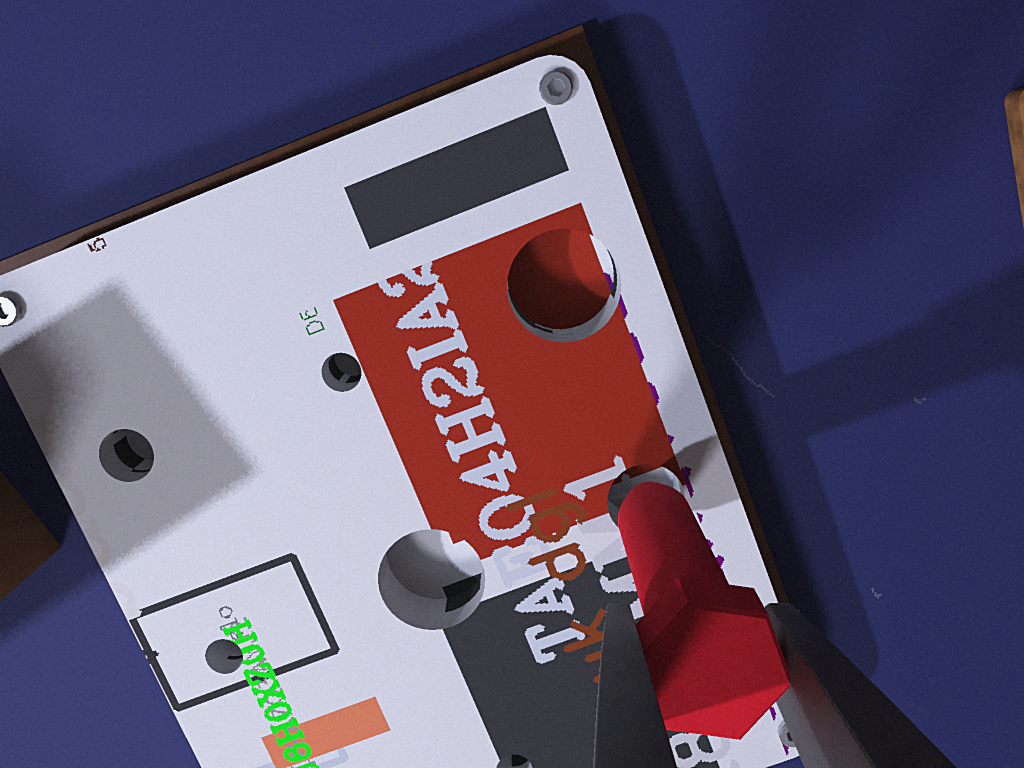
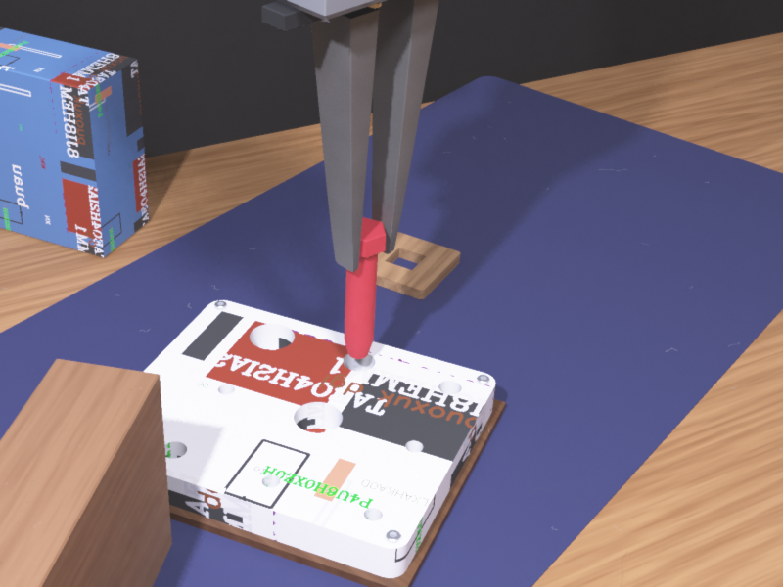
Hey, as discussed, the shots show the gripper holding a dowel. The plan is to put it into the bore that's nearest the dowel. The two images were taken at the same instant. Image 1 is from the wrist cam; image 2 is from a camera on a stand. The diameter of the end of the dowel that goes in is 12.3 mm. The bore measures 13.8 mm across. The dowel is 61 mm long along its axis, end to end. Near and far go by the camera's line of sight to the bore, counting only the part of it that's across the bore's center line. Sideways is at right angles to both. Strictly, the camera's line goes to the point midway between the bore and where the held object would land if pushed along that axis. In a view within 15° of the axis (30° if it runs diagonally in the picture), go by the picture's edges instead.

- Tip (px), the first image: [649, 504]
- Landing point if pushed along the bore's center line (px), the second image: [357, 360]
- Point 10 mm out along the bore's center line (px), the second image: [359, 342]
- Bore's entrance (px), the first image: [646, 501]
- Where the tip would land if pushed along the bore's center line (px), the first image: [646, 497]
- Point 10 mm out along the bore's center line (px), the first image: [653, 520]
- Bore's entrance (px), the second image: [359, 361]

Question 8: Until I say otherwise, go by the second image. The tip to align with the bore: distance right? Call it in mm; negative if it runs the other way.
0.5
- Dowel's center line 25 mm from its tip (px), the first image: [670, 558]

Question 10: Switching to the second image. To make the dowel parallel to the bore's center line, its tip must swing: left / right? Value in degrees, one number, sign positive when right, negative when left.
0
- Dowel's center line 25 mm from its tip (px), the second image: [360, 303]
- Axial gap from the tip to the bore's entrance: 4.0 mm
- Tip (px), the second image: [358, 353]

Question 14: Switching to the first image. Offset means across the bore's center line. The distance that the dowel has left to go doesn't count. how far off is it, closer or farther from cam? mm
closer, 0.7 mm
